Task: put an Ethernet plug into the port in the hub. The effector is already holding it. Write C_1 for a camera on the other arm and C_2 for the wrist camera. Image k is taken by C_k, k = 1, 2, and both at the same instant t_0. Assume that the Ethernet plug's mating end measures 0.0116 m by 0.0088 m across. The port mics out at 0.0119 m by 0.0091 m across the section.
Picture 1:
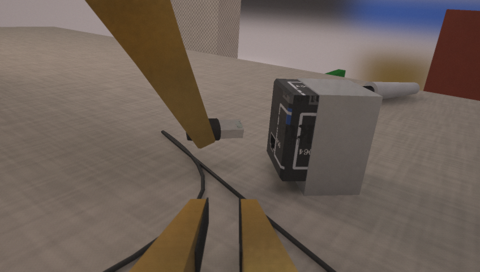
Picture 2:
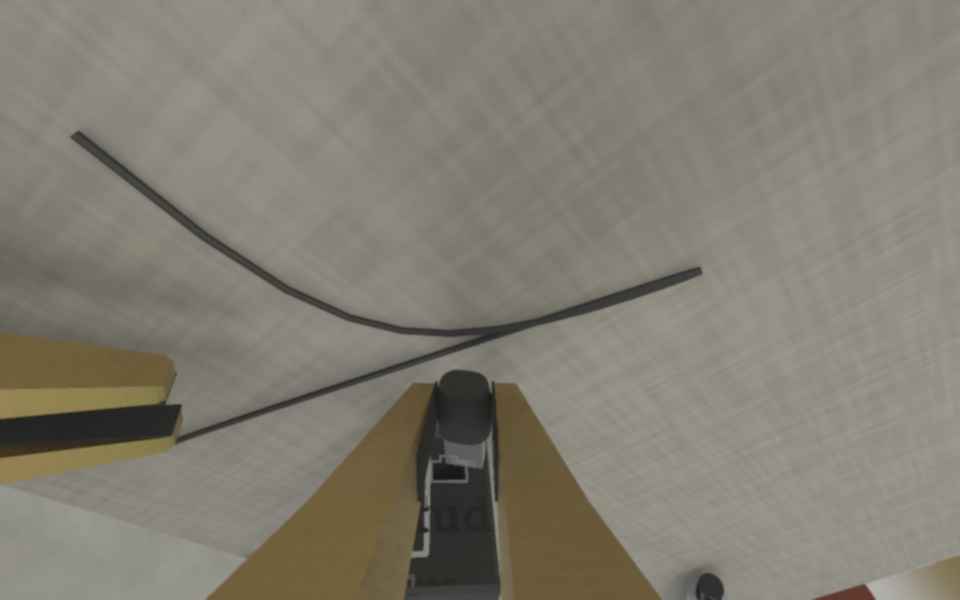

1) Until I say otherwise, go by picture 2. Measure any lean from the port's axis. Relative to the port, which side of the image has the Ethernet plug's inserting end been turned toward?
Right

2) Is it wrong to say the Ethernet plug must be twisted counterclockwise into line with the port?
No

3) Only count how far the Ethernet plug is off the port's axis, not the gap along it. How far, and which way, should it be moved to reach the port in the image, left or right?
4.7 mm left

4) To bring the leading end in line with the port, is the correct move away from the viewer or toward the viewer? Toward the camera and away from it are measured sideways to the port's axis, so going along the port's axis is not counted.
Away
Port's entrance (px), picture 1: x=272, y=141
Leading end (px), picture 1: x=241, y=128
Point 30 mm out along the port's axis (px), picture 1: x=227, y=140
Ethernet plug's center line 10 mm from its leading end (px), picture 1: x=226, y=128
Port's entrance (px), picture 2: x=449, y=471
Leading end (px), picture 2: x=465, y=457
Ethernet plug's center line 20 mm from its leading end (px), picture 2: x=464, y=418
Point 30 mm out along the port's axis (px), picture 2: x=457, y=419
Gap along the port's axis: 2.08 cm
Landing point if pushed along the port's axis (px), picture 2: x=459, y=491
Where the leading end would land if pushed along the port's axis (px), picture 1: x=272, y=128

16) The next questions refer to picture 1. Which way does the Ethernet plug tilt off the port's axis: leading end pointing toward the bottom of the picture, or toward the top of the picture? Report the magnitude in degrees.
Up, 3 deg
